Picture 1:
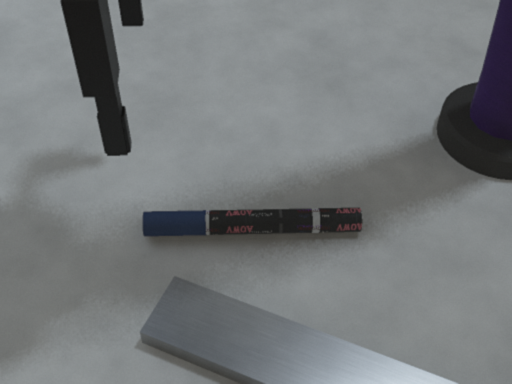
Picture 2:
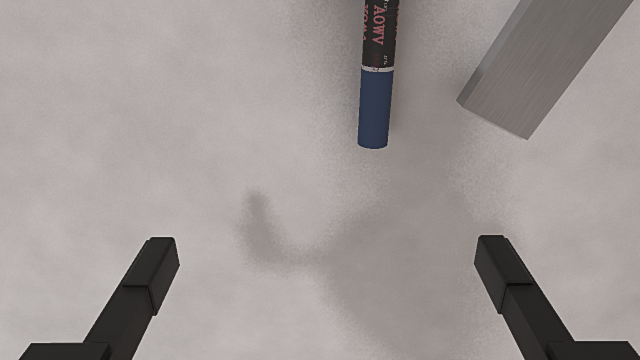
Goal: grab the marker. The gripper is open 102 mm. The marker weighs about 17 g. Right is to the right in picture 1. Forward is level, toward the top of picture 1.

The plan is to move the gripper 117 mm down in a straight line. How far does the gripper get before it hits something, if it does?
About 105 mm
